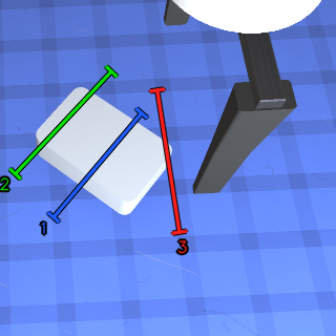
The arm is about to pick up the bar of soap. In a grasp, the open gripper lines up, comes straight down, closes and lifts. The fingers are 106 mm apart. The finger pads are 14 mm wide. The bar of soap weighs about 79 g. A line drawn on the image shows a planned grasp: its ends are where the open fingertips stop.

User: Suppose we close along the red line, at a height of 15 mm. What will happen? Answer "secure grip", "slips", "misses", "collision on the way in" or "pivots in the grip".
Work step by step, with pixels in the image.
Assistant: Open fingertips: (157, 90) and (179, 232)
Way in: clear.
The fingers overlap it by 9 mm from their tips.
They meet a corner or a slope.
That's too steep for friction to hold.
Answer: slips
